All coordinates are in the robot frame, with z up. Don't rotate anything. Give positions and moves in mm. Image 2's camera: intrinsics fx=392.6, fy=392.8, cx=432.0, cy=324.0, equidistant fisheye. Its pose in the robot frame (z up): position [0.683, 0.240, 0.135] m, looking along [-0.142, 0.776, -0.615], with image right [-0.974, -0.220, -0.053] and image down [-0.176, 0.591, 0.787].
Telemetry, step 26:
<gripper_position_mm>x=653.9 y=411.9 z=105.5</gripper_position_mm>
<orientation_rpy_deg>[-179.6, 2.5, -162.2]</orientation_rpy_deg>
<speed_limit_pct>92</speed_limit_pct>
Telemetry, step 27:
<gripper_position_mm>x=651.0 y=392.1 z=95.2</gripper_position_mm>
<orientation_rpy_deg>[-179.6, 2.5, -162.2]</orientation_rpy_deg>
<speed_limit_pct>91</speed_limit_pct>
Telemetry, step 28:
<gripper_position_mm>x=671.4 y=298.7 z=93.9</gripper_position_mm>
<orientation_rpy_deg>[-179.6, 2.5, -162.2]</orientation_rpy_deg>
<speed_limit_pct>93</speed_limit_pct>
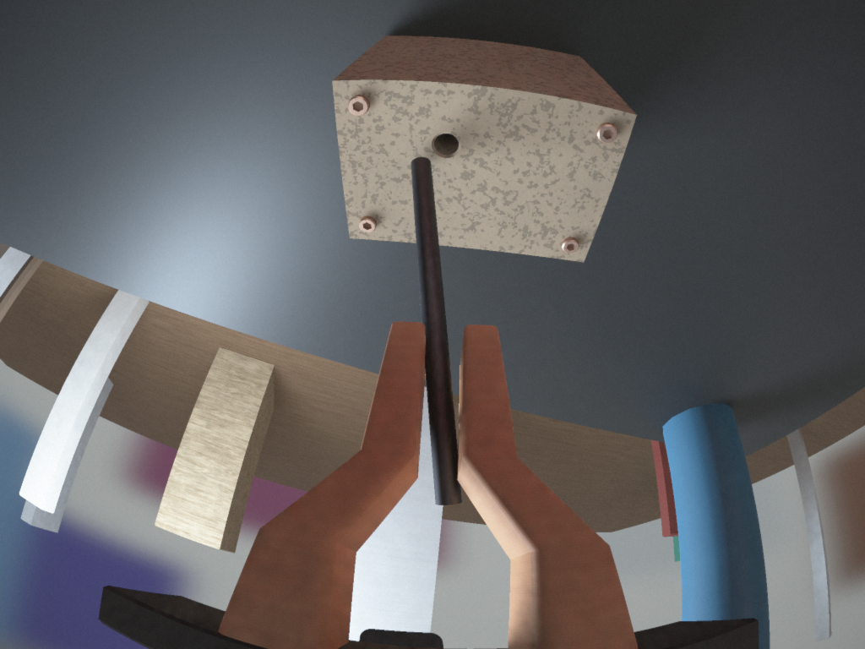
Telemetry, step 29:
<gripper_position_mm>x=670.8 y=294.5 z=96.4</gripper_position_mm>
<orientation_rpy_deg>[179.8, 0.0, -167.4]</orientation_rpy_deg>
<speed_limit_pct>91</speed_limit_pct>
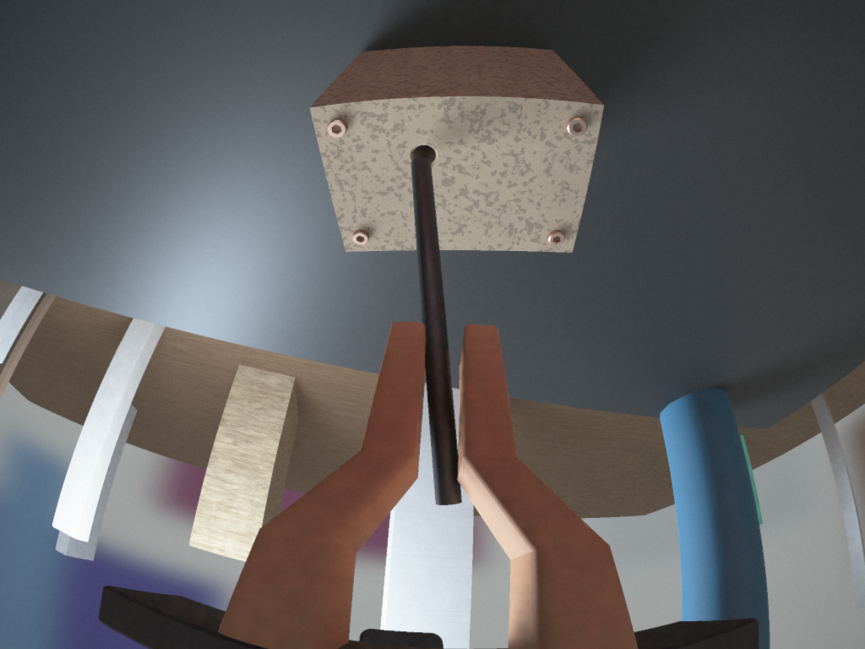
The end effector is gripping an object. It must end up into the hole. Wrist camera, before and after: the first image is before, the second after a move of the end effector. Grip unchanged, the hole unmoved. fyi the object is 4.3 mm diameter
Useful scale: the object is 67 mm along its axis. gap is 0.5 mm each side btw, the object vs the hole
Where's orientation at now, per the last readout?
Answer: [179.8, 0.0, -167.4]
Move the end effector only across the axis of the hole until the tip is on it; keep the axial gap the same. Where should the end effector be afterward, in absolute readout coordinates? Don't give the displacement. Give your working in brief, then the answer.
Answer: Now at x=670.8 y=294.5 z=96.4
Move by x=-0.5 y=0.3 z=0.0
x: 670.8 - 0.5 = 670.3
y: 294.5 + 0.3 = 294.8
z: 96.4 + 0.0 = 96.4
Answer: x=670.3 y=294.8 z=96.4
